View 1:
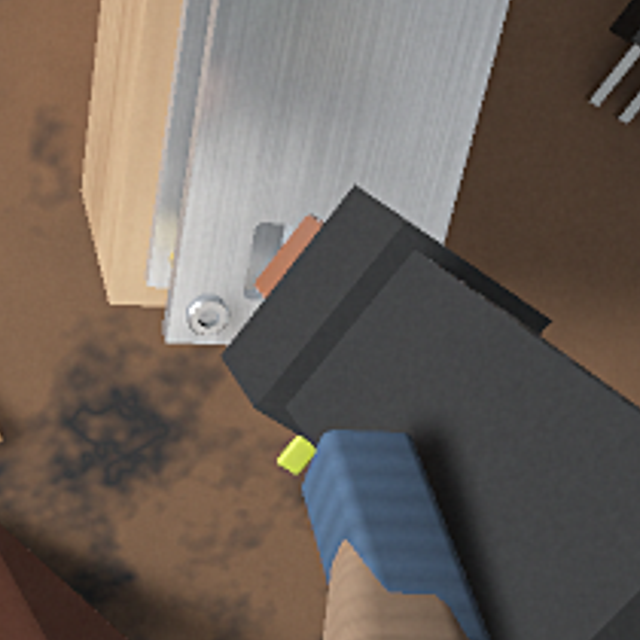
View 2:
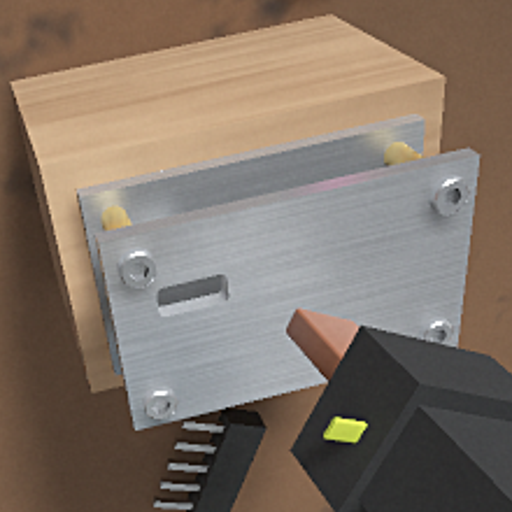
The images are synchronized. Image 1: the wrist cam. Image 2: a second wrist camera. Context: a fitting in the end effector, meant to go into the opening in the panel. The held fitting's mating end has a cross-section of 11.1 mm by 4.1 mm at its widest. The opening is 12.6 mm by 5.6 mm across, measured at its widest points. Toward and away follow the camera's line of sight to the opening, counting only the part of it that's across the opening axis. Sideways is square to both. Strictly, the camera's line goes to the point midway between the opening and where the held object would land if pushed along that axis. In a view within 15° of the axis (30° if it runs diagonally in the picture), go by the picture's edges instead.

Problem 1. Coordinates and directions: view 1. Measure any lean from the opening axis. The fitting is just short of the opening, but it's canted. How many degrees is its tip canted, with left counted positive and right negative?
+6°
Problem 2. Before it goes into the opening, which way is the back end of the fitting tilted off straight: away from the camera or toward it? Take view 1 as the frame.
The back end is tilted 3° toward the camera.
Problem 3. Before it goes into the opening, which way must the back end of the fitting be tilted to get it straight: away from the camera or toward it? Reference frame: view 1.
The back end must be tilted 3° away from the camera.
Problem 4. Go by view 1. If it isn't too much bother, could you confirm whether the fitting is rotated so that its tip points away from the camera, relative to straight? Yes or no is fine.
Yes
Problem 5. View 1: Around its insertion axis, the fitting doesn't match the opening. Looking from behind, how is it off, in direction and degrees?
Clockwise by 30°
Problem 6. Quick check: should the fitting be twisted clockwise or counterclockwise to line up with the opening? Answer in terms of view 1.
counterclockwise
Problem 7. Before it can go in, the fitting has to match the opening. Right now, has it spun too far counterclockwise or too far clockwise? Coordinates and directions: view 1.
clockwise
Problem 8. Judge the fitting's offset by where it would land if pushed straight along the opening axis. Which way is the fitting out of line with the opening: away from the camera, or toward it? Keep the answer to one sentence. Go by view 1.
It is out of line toward the camera.
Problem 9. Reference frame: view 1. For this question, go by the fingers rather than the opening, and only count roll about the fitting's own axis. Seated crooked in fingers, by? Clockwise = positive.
+30°
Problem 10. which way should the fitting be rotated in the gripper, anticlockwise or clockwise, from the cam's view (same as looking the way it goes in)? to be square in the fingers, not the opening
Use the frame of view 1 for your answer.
anticlockwise
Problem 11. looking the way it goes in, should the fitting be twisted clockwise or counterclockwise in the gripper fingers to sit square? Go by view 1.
counterclockwise
